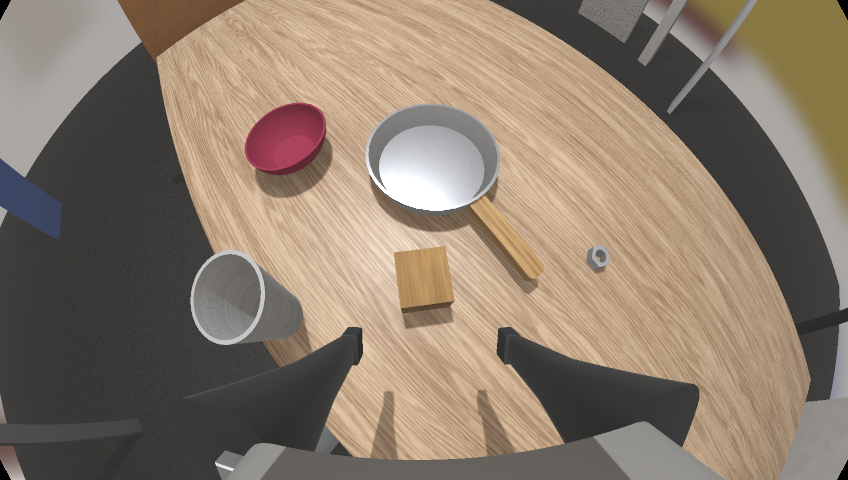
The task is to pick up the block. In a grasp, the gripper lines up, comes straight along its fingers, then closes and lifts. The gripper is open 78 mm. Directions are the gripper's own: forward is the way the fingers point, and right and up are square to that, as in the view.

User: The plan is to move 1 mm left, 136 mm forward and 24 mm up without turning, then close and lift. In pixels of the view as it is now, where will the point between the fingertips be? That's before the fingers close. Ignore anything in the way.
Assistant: (423, 276)

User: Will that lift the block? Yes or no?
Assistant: Yes
